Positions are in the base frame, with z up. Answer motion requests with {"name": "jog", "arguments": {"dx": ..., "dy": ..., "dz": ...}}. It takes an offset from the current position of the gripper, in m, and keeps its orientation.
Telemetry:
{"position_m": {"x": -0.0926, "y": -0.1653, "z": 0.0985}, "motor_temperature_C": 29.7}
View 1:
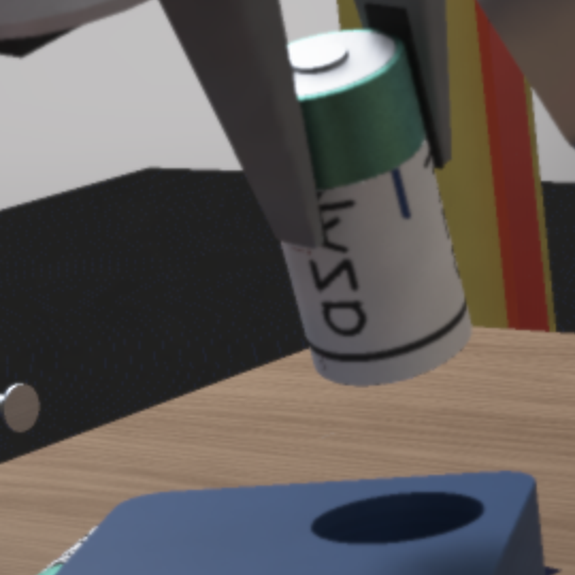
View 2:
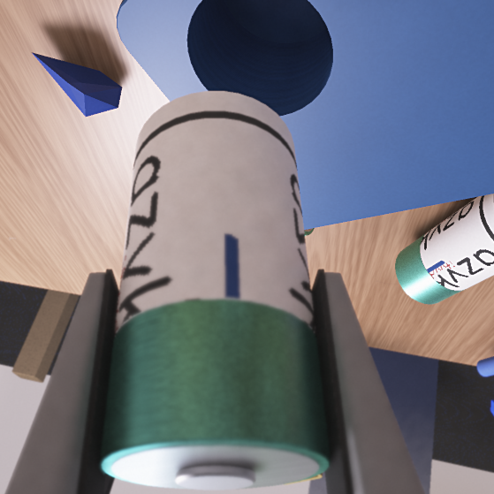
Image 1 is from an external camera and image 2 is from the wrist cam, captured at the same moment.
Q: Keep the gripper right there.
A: {"name": "jog", "arguments": {"dx": 0.0000, "dy": 0.0000, "dz": 0.0000}}
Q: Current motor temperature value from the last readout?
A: 29.7 C
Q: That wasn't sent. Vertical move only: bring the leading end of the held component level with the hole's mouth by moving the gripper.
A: {"name": "jog", "arguments": {"dx": 0.0000, "dy": 0.0000, "dz": -0.0284}}
